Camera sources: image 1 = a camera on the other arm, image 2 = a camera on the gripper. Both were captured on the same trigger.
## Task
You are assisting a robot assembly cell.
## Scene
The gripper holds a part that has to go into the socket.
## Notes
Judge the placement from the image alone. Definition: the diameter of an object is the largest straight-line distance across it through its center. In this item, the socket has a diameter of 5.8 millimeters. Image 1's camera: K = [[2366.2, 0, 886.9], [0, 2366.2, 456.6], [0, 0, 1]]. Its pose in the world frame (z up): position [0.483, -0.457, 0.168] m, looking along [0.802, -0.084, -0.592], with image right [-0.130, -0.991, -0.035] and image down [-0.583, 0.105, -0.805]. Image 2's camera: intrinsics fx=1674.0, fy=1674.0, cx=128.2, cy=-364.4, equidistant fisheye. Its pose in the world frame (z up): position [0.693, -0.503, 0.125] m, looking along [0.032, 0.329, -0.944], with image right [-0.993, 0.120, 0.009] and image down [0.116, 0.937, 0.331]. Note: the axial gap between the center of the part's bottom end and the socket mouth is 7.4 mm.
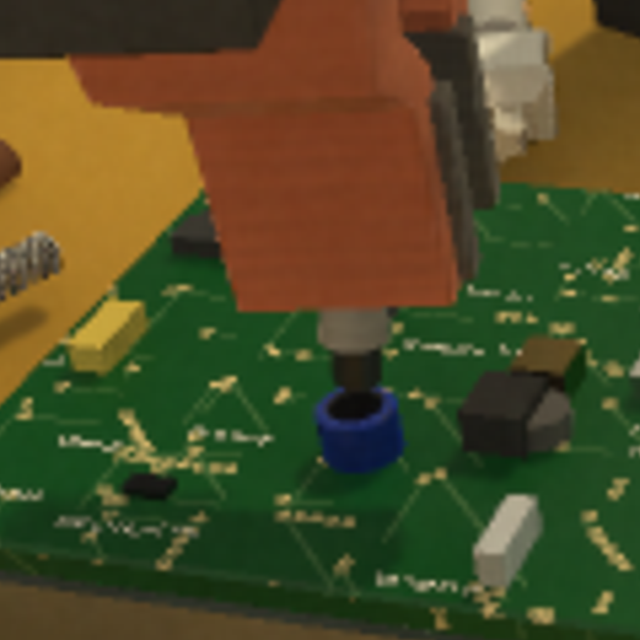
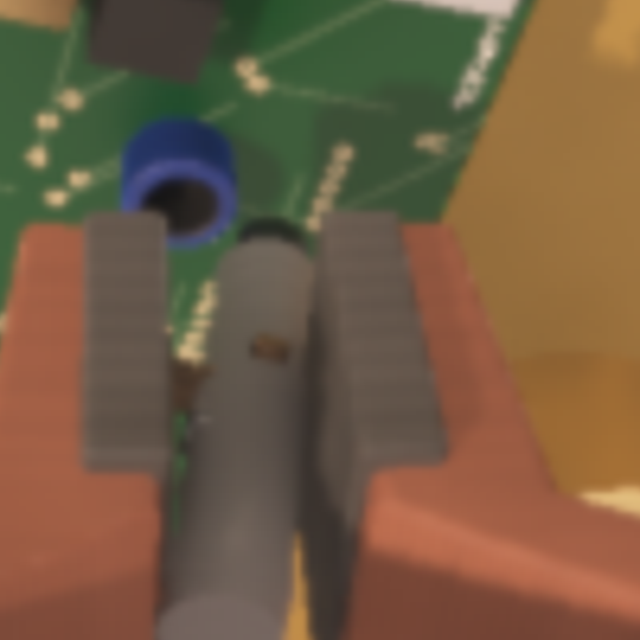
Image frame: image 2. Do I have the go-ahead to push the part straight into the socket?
No. Tilt the part's rear end 8° right and 6° to the far side, pivoting on its tip. Move the part 6.4 mm left and 1.9 mm to the far side. Then slide it straight in.

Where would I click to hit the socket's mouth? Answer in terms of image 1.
[355, 404]

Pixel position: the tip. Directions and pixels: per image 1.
[357, 380]

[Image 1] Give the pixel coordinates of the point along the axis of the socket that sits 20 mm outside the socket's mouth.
[322, 245]

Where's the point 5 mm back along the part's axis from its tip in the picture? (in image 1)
[354, 336]

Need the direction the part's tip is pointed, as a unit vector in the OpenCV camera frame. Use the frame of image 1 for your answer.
[-0.05, 0.88, 0.46]

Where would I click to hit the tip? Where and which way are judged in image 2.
[271, 242]

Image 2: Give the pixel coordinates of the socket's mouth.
[180, 207]

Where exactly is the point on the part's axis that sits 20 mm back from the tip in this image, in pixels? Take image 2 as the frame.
[249, 420]

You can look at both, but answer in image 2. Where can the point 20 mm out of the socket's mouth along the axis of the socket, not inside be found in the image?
[190, 390]

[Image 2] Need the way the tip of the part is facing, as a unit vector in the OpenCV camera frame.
[0.14, -0.24, 0.96]

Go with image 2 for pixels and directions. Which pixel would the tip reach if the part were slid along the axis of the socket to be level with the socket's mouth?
[263, 180]

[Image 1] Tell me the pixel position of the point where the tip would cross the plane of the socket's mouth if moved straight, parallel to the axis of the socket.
[369, 437]

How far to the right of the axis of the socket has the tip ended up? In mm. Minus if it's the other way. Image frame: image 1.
0.7

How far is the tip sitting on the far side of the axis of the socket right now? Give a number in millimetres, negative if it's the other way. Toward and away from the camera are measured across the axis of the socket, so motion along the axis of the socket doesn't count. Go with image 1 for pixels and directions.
-6.7
